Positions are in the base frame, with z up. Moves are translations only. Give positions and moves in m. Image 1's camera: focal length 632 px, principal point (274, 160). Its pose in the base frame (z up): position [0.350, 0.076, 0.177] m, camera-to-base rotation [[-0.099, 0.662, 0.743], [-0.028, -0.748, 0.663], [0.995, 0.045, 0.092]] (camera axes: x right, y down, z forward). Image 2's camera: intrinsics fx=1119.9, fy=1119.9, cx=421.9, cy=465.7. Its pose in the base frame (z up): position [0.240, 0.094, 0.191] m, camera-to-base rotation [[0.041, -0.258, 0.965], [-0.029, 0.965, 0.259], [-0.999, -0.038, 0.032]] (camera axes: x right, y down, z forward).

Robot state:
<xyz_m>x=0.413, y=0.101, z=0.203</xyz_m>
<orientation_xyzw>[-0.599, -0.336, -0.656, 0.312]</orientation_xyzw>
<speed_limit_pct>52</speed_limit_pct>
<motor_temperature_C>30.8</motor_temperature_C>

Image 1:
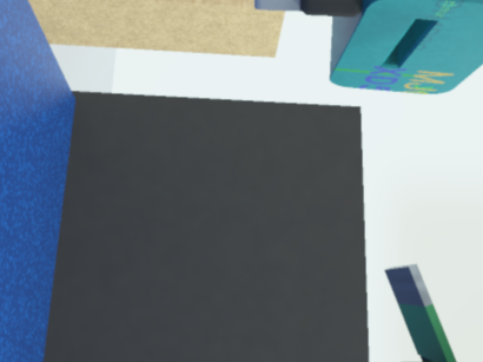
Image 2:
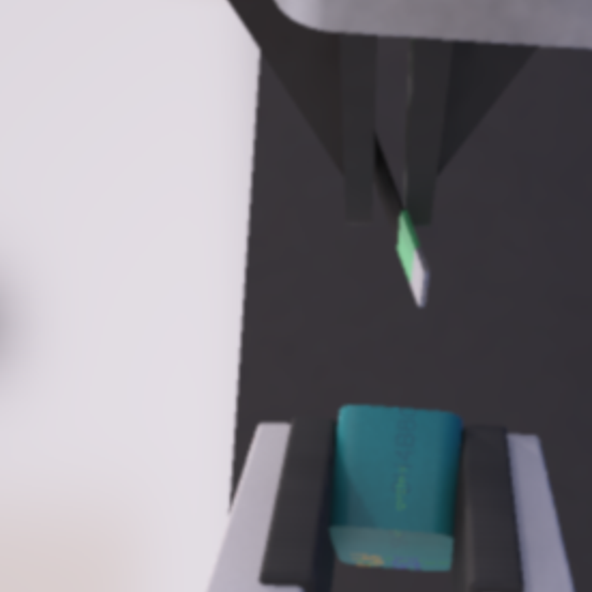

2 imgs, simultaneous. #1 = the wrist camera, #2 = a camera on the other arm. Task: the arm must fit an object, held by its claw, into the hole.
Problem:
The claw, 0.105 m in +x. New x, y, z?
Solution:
x=0.518, y=0.101, z=0.203

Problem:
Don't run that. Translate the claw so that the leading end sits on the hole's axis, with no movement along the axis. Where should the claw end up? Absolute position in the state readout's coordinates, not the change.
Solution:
x=0.410, y=0.099, z=0.202
